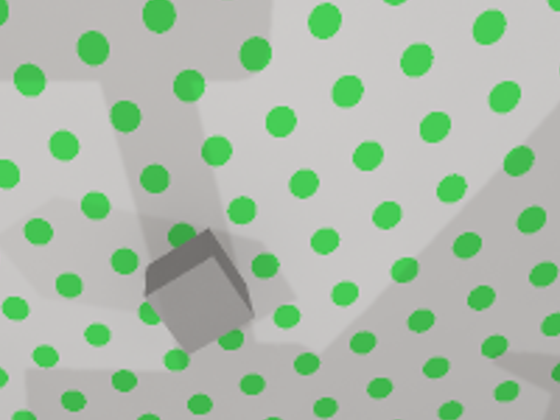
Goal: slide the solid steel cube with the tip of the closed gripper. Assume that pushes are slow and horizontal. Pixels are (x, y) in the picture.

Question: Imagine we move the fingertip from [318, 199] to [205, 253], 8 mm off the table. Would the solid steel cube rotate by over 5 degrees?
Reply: Yes
